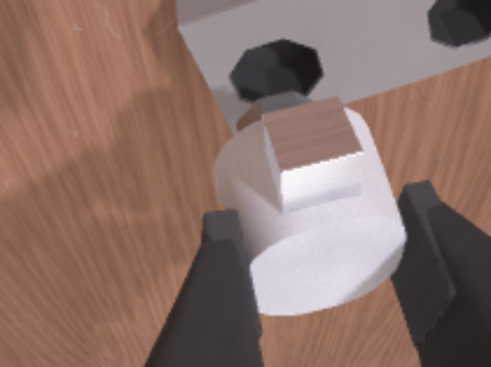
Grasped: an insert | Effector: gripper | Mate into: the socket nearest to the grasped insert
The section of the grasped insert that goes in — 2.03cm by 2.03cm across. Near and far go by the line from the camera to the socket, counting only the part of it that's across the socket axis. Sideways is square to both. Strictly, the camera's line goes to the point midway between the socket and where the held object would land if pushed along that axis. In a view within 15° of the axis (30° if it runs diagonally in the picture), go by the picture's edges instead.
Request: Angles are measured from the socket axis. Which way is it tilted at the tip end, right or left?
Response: left

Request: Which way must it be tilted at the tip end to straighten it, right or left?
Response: right

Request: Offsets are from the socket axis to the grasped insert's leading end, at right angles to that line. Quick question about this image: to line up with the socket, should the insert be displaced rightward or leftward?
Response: It should be displaced rightward.

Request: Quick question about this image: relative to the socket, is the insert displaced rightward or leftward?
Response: It's displaced leftward.

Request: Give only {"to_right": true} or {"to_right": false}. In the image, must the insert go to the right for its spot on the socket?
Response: {"to_right": true}

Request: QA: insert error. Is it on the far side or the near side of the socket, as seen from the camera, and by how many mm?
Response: Far side, 2.4 mm

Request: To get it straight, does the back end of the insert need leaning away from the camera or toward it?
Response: Away from the camera
